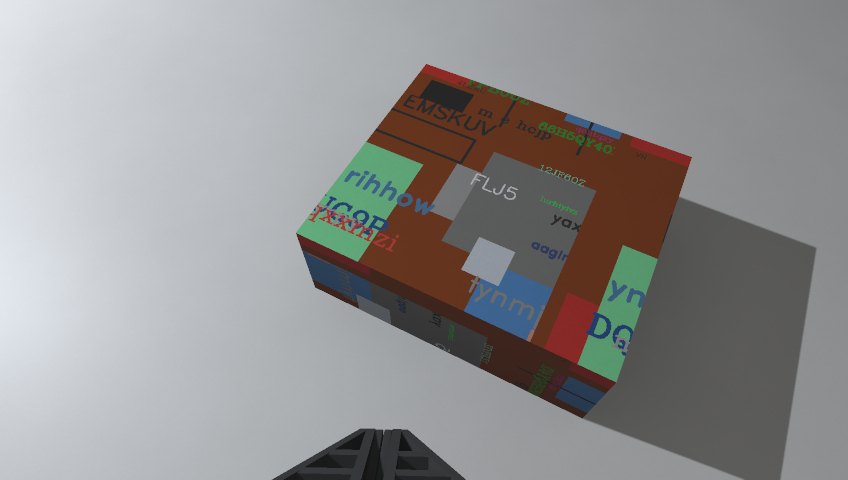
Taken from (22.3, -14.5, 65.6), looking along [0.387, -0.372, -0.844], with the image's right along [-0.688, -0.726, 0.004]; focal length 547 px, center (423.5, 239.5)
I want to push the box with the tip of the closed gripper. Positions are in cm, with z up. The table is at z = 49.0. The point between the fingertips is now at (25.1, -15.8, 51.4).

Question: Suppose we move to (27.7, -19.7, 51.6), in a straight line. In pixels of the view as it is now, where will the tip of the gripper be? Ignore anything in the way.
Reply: (425, 281)

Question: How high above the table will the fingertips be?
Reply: 2.6 cm

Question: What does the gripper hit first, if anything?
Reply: The box

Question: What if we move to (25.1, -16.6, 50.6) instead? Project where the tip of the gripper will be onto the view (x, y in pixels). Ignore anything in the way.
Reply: (408, 432)
